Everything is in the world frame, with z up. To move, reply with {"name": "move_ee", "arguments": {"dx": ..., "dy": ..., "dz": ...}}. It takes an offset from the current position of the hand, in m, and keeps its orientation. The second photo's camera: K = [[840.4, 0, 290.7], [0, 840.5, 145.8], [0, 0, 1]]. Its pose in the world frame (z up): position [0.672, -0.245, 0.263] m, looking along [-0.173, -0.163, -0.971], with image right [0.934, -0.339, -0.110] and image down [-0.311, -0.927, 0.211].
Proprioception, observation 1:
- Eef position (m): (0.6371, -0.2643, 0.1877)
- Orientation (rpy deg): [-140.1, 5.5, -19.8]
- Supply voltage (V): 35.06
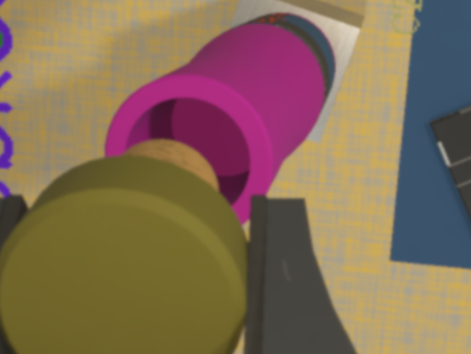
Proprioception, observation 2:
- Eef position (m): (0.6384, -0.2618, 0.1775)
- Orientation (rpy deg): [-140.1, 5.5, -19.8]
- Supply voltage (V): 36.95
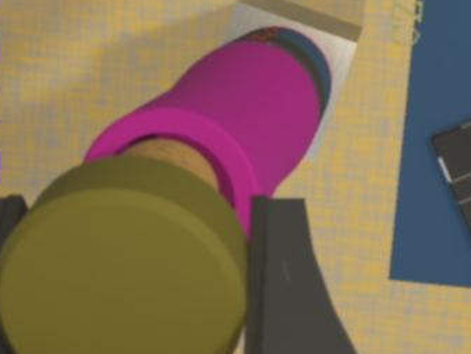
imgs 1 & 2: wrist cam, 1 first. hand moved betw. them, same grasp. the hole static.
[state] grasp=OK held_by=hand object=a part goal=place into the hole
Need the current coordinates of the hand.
(0.6384, -0.2618, 0.1775)

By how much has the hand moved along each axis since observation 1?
(0.0013, 0.0025, -0.0102)

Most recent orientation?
[-140.1, 5.5, -19.8]

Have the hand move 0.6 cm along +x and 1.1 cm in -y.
{"name": "move_ee", "arguments": {"dx": 0.0060, "dy": -0.0110, "dz": 0.0000}}
